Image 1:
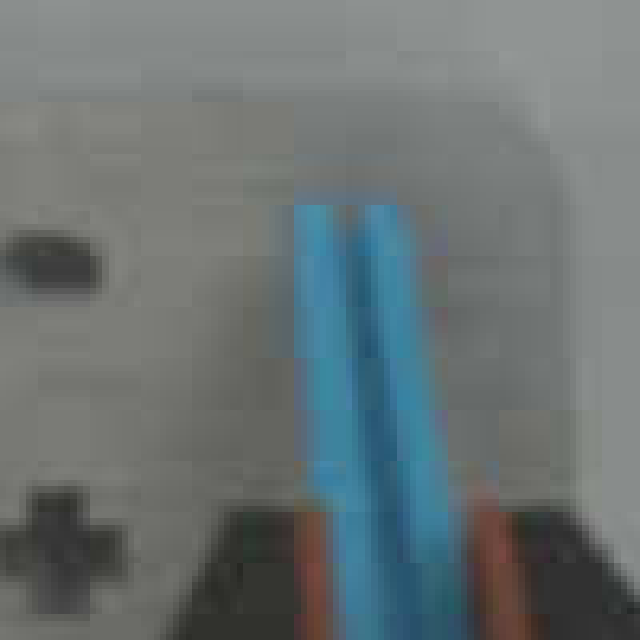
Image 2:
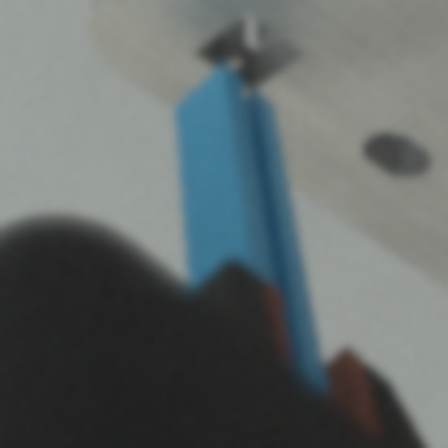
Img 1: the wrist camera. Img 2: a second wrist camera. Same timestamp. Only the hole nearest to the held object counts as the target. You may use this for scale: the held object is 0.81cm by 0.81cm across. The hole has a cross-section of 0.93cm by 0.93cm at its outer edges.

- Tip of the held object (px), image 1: (346, 244)
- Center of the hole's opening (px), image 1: (346, 270)
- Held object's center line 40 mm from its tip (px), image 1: (384, 560)
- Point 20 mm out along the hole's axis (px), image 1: (330, 329)
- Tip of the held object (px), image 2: (223, 103)
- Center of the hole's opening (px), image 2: (249, 53)
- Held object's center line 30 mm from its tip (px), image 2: (243, 250)
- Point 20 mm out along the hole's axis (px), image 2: (239, 182)
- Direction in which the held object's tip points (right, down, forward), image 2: [0.00, -0.40, 0.91]
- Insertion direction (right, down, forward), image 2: [0.12, -0.66, 0.74]
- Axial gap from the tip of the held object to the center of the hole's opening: 0.006 m
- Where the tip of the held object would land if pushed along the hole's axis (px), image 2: (227, 65)
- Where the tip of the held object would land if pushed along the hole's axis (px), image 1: (350, 228)
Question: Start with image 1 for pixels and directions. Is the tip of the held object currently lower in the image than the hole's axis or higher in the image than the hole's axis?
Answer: Higher
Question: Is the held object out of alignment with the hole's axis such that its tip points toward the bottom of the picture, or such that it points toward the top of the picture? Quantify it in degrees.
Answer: Up, 18 deg
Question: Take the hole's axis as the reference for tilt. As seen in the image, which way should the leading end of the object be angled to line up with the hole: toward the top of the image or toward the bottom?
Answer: bottom
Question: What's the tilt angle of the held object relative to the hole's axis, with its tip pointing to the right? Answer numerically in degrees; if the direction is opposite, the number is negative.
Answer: -7
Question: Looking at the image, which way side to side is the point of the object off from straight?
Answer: Left
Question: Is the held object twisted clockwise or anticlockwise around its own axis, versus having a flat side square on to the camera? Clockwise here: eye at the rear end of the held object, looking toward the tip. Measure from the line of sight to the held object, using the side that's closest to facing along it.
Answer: Clockwise
